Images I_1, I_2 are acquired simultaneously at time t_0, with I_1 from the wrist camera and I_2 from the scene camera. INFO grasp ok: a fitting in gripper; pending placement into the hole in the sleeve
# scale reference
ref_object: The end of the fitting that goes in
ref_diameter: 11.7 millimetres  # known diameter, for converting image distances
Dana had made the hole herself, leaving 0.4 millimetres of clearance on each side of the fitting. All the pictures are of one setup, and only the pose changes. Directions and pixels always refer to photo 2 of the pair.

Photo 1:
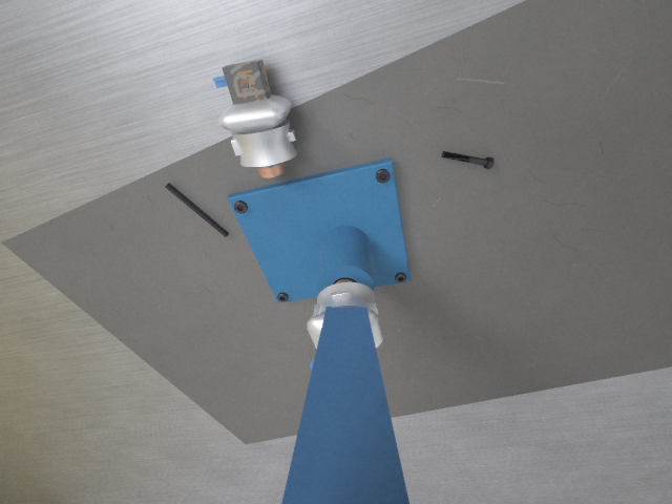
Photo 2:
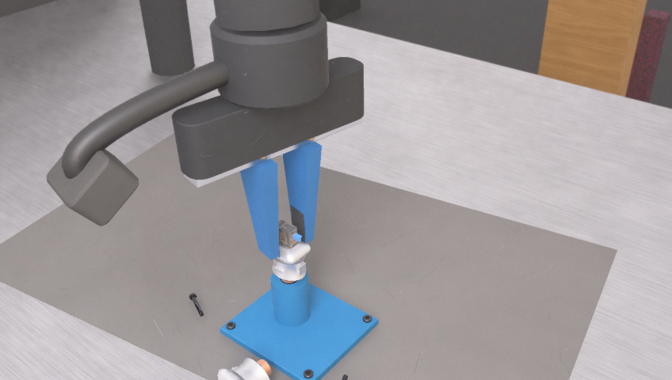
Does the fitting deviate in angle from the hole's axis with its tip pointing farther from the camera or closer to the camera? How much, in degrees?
0 degrees

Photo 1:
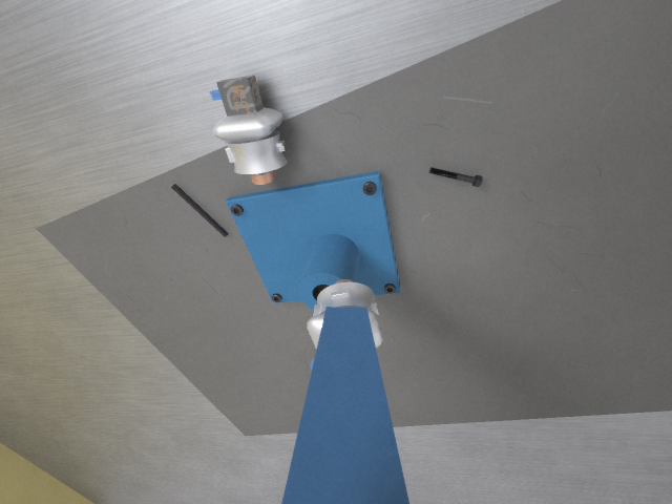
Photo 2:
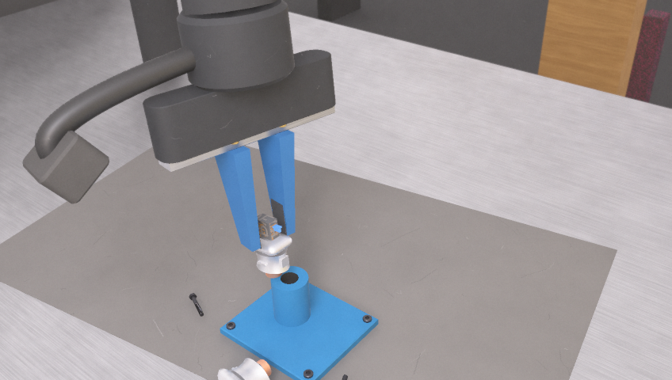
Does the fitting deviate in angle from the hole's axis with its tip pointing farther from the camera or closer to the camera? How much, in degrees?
closer, 6 degrees

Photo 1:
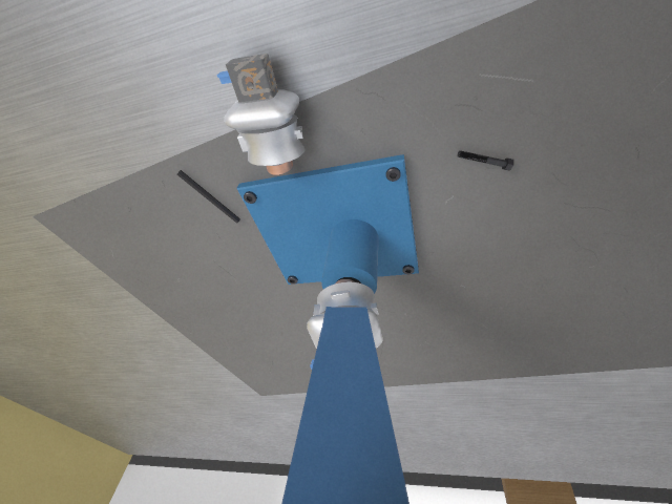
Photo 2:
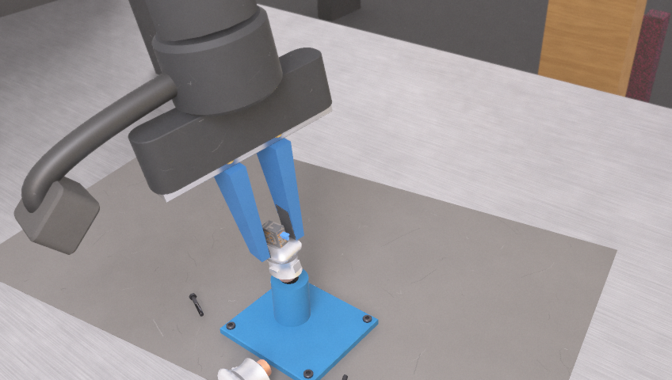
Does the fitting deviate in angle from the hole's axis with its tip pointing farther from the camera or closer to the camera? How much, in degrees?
0 degrees
